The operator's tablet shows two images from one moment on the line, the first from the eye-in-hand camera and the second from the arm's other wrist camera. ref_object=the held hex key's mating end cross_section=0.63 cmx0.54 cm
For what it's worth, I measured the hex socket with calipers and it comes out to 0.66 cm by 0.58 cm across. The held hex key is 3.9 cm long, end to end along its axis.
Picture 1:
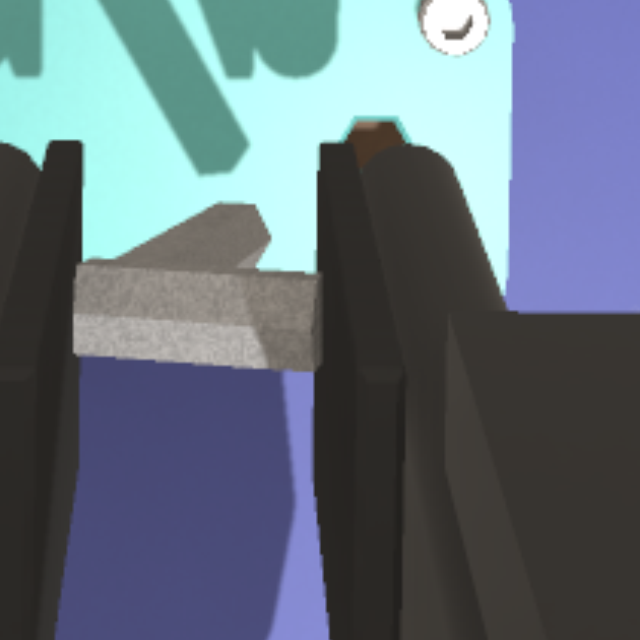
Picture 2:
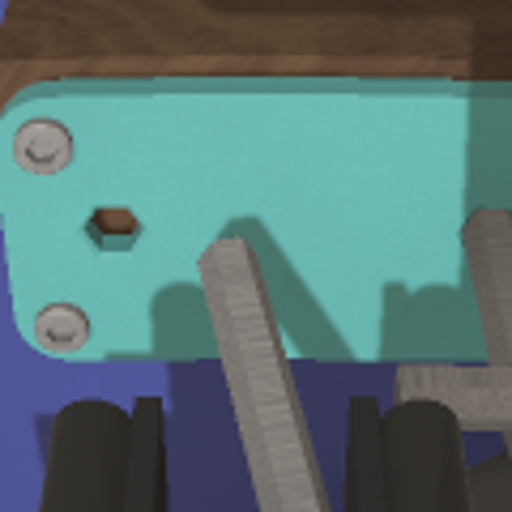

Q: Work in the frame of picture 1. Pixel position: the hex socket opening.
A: (375, 153)

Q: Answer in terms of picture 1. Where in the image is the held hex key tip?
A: (236, 236)

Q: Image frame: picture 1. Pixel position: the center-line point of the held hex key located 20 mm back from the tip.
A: (183, 271)

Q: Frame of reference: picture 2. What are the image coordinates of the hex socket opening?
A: (113, 232)

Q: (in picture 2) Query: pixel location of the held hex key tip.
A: (225, 254)

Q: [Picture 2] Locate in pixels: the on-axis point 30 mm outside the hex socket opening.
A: (88, 408)

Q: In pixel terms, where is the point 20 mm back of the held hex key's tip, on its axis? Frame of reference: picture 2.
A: (268, 409)

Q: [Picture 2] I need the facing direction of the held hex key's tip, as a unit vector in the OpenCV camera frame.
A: [-0.21, -0.85, 0.47]

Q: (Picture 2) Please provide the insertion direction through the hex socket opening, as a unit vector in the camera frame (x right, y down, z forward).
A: [0.00, -0.72, 0.69]

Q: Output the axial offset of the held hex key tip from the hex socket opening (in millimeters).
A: 9.8 mm

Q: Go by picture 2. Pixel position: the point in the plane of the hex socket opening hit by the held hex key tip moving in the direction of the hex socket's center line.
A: (227, 203)

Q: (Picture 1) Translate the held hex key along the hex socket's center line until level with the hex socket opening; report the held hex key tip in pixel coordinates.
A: (235, 192)

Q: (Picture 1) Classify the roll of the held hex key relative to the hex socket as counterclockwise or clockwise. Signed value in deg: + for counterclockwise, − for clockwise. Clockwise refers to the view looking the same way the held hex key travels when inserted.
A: 0

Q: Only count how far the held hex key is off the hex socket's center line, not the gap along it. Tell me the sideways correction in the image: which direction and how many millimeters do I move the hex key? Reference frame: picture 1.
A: Right, 13.0 mm

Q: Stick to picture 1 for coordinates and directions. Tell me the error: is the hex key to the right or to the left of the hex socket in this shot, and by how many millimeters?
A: To the left, 13.0 millimeters

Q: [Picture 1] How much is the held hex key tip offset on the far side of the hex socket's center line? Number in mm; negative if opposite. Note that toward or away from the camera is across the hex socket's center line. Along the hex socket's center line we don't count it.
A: 1.6

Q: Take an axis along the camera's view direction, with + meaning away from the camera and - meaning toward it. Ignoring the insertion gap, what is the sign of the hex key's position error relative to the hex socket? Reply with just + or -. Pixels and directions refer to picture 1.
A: +

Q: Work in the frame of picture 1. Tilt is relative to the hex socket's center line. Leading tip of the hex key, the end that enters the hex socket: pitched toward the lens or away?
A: Away

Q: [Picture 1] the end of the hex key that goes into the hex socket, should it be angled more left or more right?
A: left
